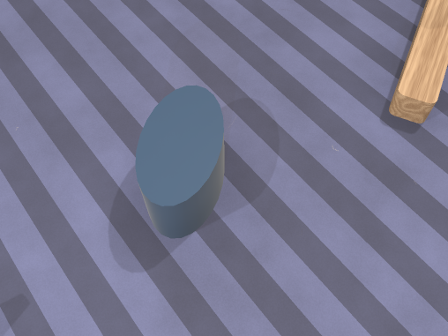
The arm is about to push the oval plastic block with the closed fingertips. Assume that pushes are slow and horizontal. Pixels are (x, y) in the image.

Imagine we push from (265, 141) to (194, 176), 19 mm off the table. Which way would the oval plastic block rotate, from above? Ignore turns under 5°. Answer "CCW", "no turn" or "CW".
CW

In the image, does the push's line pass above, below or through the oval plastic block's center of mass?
Below it

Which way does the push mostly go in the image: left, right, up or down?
left
